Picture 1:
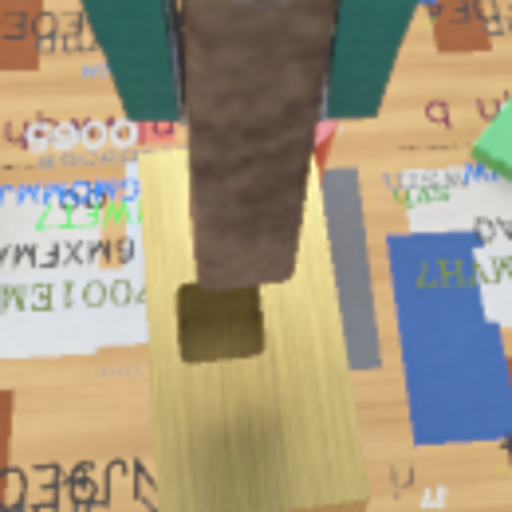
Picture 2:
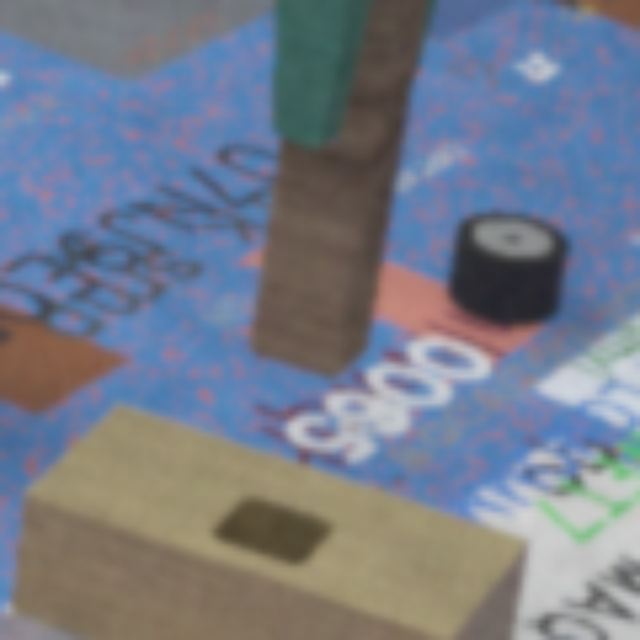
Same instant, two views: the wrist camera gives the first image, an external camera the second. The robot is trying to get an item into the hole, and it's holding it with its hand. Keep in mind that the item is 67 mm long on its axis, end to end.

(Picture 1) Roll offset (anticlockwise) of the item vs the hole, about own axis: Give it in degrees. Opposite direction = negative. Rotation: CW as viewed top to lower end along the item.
0.5

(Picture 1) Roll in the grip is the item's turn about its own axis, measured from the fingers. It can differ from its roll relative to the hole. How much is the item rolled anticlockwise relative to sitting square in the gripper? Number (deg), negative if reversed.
6.1

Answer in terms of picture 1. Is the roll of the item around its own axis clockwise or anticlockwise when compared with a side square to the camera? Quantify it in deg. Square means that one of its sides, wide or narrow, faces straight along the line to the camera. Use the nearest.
anticlockwise, 8.9°

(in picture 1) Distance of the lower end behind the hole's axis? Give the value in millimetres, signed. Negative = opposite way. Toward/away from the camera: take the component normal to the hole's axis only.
0

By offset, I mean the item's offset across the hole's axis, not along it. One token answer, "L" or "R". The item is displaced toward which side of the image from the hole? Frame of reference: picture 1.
R

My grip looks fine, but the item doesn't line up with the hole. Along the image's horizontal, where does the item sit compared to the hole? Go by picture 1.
To the right of it.
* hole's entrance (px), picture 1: [220, 319]
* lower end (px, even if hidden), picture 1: [241, 242]
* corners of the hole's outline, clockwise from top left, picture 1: [173, 284], [258, 274], [268, 355], [179, 365]
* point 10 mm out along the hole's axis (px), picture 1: [218, 296]
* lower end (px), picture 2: [308, 349]
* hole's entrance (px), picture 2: [273, 530]
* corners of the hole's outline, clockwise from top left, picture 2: [247, 493], [339, 524], [300, 568], [206, 536]
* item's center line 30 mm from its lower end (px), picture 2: [337, 166]
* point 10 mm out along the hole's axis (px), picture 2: [281, 472]
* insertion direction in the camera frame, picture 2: [-0.10, 0.91, 0.40]
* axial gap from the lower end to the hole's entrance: 29 mm
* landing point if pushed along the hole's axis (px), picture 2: [283, 518]
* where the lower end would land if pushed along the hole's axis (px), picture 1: [244, 315]

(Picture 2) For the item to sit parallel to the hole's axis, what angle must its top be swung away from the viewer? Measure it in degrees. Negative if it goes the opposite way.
-2.0

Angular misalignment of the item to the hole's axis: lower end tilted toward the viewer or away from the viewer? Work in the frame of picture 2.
toward
